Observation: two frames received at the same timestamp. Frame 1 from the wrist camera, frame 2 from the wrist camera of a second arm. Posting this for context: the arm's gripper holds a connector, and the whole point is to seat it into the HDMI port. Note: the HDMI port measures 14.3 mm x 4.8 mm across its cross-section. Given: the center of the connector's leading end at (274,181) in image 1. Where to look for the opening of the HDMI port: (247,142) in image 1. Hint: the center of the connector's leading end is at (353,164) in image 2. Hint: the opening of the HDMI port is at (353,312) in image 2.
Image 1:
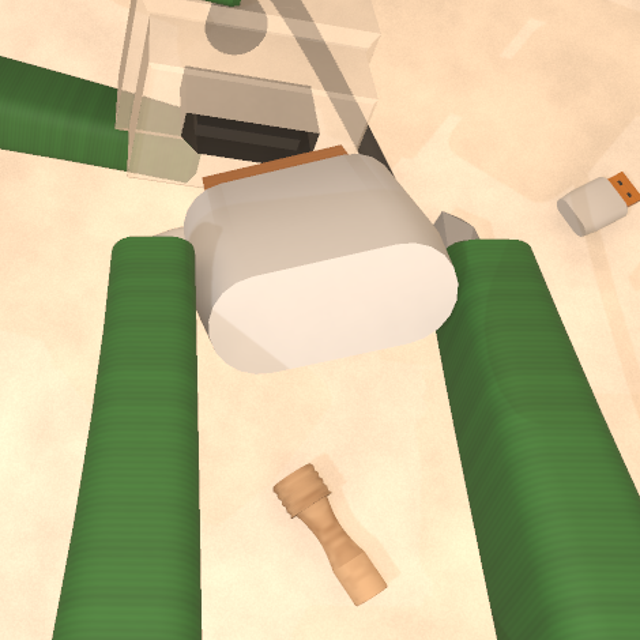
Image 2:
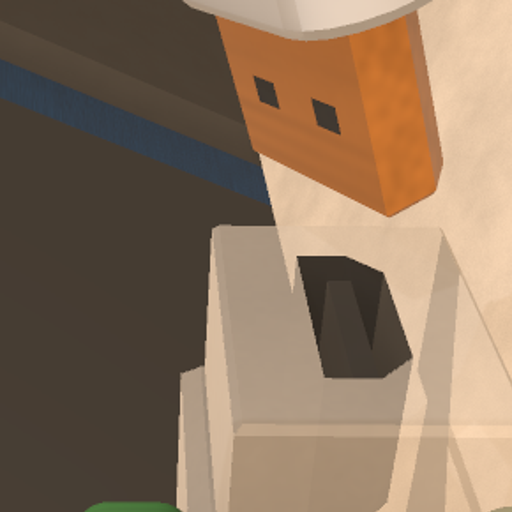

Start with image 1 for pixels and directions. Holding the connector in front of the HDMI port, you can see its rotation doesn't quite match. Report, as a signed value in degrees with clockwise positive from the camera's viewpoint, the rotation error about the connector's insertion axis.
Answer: -23 degrees
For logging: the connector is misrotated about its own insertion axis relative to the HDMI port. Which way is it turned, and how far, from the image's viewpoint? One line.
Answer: counterclockwise 23 degrees
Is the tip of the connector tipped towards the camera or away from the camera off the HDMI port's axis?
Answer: away
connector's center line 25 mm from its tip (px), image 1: (320,284)
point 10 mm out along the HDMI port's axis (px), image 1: (254,202)
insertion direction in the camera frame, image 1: [0.01, -0.75, 0.67]
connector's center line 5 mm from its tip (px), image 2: (331,68)
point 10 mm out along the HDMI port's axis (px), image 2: (380,120)
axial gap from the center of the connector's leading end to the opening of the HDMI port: 7 mm
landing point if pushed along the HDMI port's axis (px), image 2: (336,294)
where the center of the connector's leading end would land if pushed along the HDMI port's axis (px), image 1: (269,139)
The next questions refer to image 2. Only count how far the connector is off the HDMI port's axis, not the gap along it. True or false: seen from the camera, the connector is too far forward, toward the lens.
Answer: False
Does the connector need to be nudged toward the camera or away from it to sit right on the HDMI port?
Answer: Toward it
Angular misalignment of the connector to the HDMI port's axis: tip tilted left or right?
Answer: right
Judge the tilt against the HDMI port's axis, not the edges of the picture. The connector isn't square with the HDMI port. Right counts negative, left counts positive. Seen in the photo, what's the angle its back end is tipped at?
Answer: 19°
